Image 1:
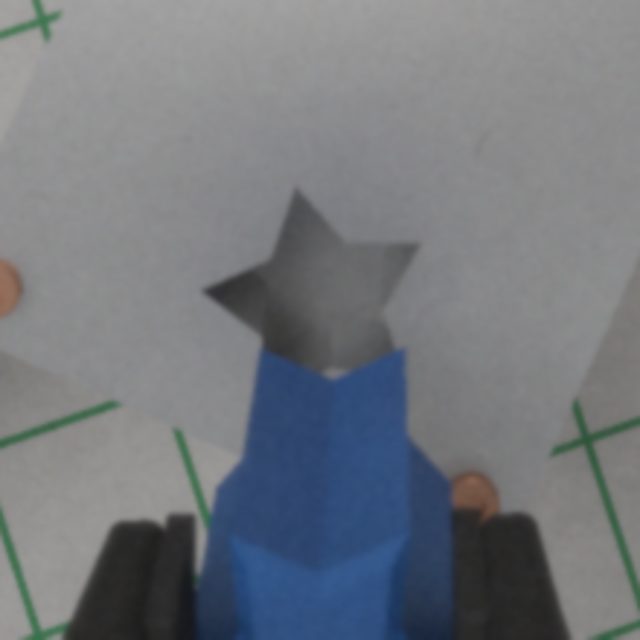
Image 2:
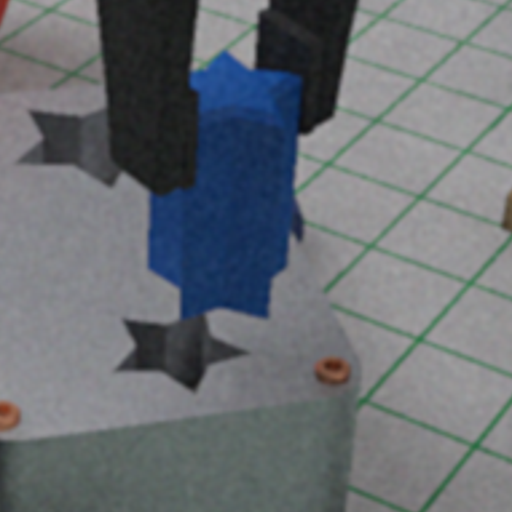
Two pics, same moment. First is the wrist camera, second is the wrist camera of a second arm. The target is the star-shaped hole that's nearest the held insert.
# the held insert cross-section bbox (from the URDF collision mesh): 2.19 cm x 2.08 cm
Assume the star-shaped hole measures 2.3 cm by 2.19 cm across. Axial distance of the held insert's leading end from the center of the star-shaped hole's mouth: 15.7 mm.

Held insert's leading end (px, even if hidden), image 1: (334, 441)
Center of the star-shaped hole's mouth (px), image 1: (318, 303)
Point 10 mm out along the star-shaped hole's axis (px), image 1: (317, 338)
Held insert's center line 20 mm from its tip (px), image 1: (327, 550)
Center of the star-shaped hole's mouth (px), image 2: (177, 348)
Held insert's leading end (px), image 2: (218, 288)
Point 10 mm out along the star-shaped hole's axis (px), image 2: (178, 298)
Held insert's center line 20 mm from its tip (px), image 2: (225, 182)
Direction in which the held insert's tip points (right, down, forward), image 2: [-0.04, 0.74, 0.67]
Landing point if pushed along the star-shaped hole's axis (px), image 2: (214, 367)
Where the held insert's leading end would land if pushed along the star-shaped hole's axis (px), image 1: (334, 376)

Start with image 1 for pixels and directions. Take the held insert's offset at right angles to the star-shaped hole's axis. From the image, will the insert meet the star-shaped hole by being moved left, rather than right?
Yes

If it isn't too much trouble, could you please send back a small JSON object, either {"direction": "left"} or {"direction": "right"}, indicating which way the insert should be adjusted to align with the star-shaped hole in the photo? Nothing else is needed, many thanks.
{"direction": "left"}

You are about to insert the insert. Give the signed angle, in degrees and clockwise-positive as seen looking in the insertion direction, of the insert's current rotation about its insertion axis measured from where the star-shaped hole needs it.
-25°

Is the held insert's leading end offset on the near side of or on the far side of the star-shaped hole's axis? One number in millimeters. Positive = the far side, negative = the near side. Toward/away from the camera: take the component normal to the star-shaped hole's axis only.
7.4

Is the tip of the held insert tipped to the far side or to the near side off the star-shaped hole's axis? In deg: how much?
2° to the near side
